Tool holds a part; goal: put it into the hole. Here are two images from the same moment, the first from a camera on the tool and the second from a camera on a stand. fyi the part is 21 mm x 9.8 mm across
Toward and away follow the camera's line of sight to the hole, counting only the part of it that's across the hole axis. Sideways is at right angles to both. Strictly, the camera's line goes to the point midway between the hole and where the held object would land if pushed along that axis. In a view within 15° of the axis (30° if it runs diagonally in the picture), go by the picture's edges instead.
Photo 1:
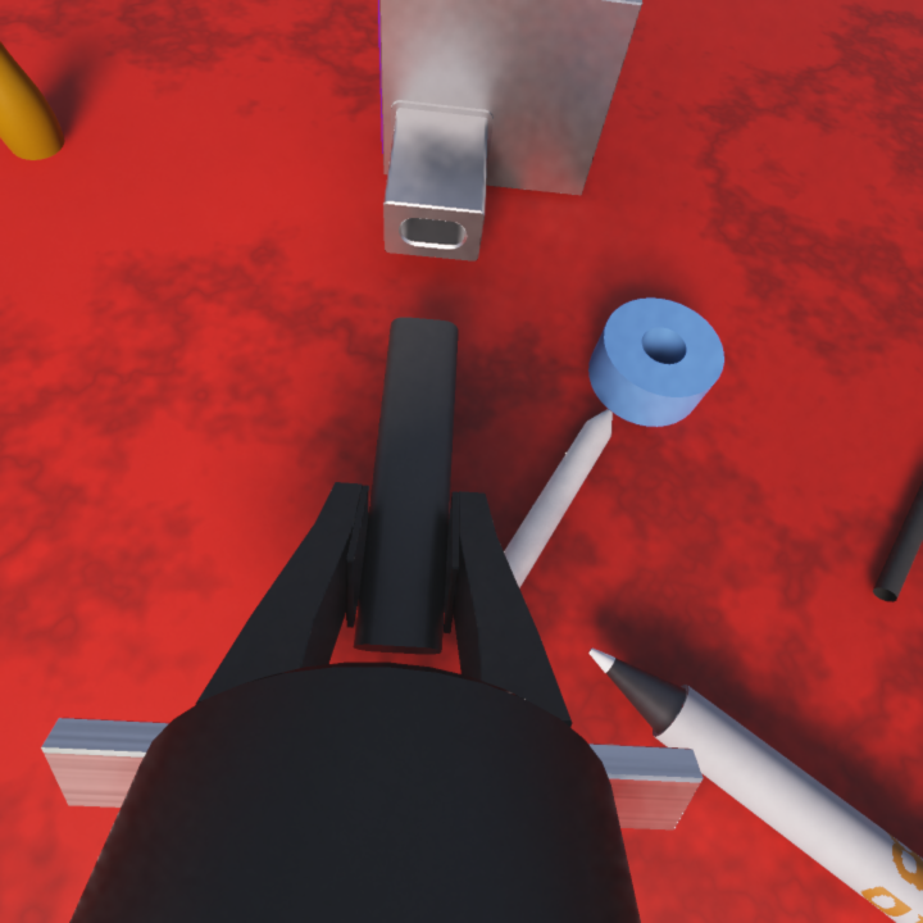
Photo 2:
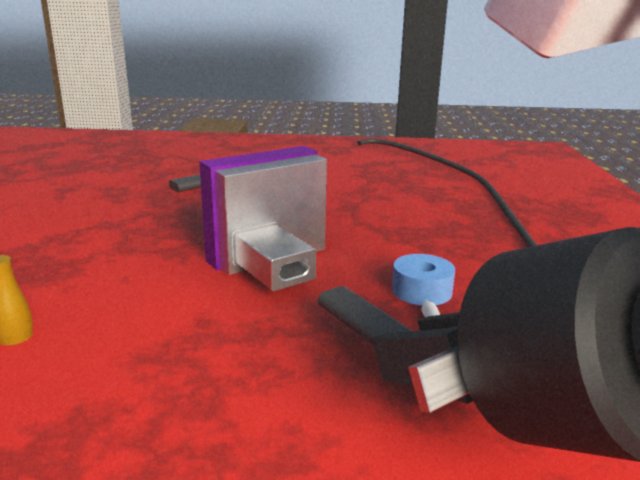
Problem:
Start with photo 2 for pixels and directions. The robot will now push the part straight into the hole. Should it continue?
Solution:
Yes. It's lined up and straight, so slide it straight in.
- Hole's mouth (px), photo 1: (432, 233)
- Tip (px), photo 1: (424, 329)
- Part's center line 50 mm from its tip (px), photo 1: (412, 475)
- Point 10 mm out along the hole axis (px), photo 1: (431, 255)
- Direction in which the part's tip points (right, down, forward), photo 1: [0.04, -0.89, 0.45]
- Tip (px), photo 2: (332, 296)
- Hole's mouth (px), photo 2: (294, 270)
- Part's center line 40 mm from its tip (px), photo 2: (376, 326)
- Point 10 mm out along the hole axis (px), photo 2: (303, 275)
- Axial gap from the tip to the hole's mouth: 41.1 mm
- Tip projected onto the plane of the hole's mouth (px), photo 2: (294, 269)
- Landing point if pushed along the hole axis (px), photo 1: (432, 233)
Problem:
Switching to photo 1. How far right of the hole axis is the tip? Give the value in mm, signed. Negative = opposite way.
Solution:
-0.1
